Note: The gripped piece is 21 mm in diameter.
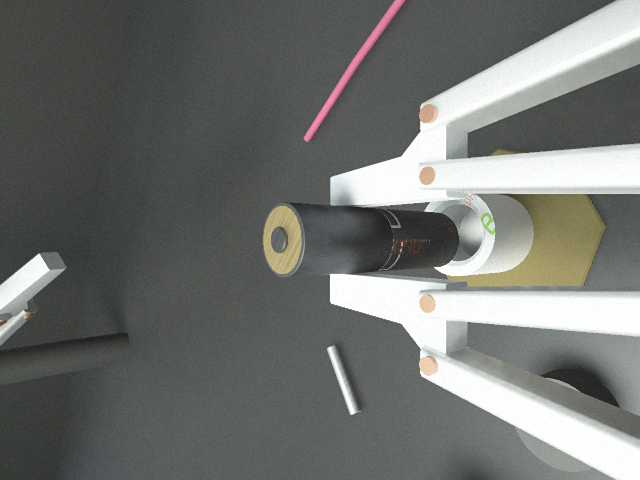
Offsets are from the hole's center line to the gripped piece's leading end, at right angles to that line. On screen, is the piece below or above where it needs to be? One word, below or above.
below
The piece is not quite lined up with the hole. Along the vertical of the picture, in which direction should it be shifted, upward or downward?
Upward
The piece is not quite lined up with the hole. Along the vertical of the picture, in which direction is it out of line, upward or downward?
Downward
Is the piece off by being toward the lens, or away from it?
Away from the lens, 2.7 mm.
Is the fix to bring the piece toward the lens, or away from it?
Toward the lens, 2.7 mm.
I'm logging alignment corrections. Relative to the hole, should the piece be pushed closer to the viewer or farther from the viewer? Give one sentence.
It should be pushed closer to the viewer.
